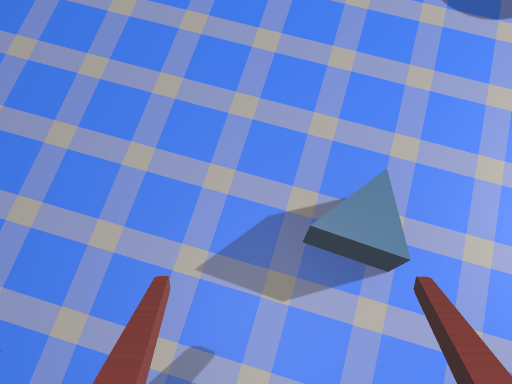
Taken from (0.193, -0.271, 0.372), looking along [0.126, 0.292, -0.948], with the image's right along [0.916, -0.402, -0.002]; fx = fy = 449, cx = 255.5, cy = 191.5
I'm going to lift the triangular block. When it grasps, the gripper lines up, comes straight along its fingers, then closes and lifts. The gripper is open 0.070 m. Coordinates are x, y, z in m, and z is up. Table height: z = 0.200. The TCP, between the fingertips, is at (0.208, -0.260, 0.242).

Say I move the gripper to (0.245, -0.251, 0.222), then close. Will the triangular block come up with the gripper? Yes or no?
Yes
